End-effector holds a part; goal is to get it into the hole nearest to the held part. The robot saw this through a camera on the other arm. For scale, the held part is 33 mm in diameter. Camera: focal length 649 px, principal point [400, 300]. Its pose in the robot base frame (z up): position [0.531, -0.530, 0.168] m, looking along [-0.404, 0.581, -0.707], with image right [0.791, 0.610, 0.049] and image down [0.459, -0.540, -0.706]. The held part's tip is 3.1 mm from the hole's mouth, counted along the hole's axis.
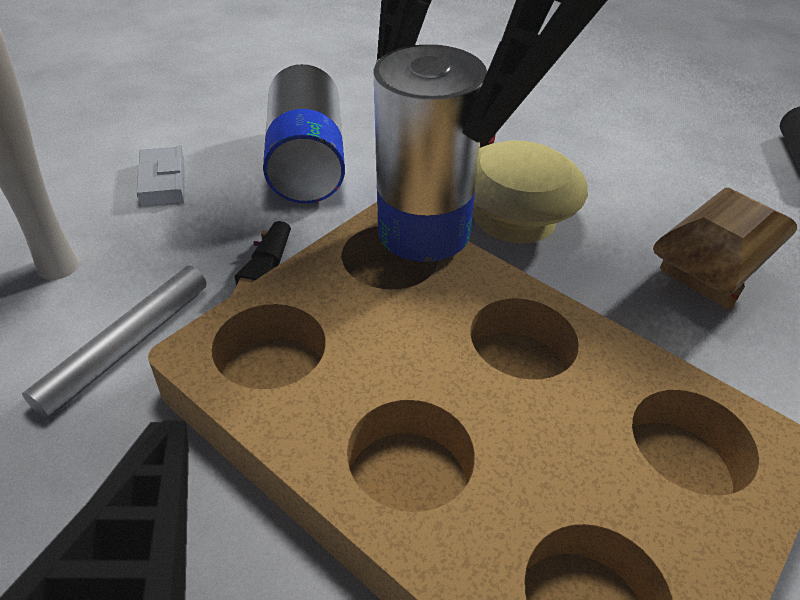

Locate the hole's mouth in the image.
[390, 255]
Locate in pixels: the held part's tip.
[424, 230]
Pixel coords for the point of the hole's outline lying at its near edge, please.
[386, 289]
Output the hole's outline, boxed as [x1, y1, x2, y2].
[341, 225, 438, 289]
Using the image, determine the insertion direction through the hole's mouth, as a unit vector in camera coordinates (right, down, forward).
[-0.05, 0.71, 0.71]
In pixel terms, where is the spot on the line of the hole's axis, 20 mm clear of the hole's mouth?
[392, 209]
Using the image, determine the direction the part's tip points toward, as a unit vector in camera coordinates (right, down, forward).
[0.00, 0.69, 0.72]
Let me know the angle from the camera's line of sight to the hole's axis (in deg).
49°
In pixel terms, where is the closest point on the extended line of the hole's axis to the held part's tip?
[390, 249]
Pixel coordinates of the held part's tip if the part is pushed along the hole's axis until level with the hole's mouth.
[423, 237]
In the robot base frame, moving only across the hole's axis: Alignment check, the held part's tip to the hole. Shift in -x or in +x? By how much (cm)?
-x, 0.30 cm
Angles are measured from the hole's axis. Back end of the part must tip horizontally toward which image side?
Right
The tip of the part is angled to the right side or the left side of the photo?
It is angled to the right side.
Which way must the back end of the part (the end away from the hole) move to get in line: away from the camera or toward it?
Away from the camera
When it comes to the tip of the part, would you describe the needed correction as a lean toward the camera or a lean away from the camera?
Toward
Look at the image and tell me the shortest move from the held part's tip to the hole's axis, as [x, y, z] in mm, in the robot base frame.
[-3.0, -15.7, 0.0]
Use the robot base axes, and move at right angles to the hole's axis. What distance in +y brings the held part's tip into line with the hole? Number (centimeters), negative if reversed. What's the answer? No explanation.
-1.57
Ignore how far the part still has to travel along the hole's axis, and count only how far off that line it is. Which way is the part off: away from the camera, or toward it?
away
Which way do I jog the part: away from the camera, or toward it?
toward
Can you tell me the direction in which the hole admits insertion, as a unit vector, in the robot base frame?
[0.00, 0.00, -1.00]
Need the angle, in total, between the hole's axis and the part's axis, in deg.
3°
